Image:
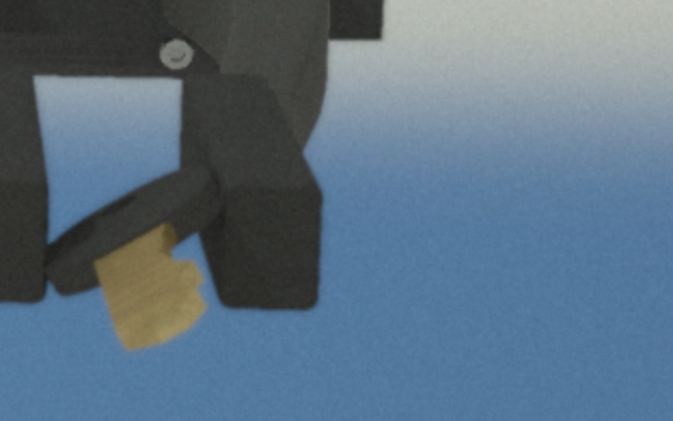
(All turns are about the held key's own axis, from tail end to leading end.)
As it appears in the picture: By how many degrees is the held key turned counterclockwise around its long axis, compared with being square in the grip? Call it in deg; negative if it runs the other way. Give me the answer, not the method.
31
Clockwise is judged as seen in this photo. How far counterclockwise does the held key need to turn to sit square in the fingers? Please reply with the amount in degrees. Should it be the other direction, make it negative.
-31
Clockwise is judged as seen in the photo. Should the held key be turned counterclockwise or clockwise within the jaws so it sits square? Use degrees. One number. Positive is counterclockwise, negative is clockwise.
-31
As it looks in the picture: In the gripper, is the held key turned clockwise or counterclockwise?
Counterclockwise
